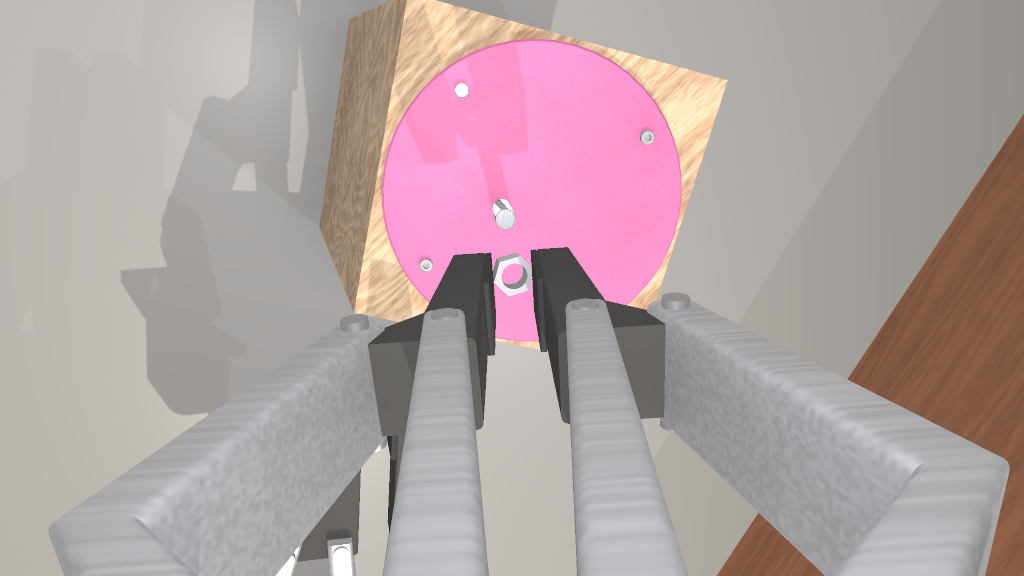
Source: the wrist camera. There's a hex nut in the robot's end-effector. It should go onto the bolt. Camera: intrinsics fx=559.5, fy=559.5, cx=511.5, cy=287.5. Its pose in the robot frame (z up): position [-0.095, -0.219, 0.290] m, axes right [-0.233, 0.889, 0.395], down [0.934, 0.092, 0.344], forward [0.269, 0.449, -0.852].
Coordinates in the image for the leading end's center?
x=510, y=271
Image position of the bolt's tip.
x=505, y=219
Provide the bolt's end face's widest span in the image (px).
21
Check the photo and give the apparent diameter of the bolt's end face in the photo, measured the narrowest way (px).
20
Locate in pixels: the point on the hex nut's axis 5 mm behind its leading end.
x=514, y=276
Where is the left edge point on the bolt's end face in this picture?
x=495, y=219
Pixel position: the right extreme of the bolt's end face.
x=515, y=219
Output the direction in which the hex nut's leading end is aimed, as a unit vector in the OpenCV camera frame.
[-0.20, -0.27, 0.94]
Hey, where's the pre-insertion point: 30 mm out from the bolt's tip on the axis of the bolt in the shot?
x=512, y=242
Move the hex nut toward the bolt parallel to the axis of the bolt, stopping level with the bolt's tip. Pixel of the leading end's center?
x=508, y=261
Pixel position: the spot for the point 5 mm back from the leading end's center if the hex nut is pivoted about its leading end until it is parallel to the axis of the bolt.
x=511, y=276
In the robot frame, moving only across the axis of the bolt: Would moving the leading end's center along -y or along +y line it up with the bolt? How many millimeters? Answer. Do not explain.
3.3 mm -y
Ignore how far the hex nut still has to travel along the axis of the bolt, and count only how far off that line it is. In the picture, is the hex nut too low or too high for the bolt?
It's too low in the picture.
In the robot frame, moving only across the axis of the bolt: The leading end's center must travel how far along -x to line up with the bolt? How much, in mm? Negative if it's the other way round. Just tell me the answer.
11.7
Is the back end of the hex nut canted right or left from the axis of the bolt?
Right
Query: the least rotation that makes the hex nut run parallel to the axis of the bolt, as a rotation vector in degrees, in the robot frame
[7, 3, 1]
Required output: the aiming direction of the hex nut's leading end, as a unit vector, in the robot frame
[0.05, 0.22, -0.97]
